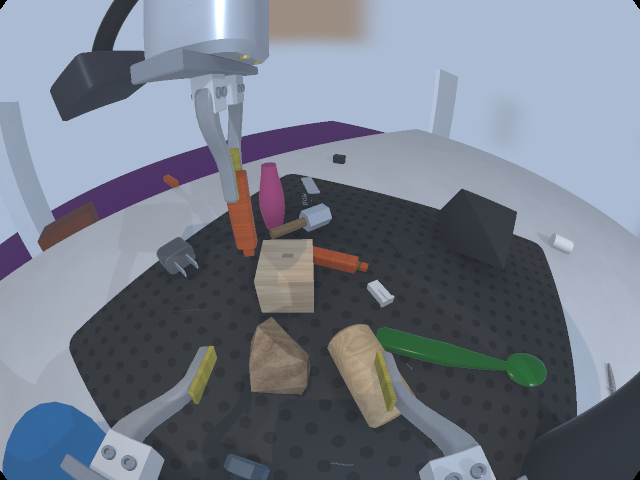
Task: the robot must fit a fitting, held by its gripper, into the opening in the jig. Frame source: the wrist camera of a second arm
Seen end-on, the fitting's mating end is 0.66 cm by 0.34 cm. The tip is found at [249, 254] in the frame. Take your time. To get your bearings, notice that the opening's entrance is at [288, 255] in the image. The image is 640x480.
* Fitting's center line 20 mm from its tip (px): [244, 230]
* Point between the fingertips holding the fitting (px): [235, 194]
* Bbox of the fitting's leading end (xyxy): [244, 252, 254, 256]
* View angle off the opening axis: 50°
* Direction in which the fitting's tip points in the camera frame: [-0.01, 0.79, 0.62]
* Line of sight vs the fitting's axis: 50°
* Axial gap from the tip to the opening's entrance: 4 mm
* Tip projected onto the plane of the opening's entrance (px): [250, 258]
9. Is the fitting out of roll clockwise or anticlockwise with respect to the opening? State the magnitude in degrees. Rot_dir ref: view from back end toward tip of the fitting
Hard to tell from this view: probably between 8° clockwise and 29° anticlockwise. A closer look or another angle would help.
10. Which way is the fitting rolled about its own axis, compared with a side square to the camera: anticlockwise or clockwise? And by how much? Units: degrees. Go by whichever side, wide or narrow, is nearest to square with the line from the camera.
Unclear from this view: somewhere between 38° clockwise and 1° clockwise. I'd look again from closer, or from another side.
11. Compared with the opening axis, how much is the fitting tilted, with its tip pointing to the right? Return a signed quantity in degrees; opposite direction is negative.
0
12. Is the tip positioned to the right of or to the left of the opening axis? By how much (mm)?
26 mm left
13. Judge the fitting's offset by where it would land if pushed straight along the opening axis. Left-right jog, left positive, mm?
-26 mm
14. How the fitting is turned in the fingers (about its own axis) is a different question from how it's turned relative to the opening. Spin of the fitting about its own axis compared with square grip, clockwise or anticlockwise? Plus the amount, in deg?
Hard to tell from this view: somewhere between 10° clockwise and 27° anticlockwise. A closer look or another angle would help.
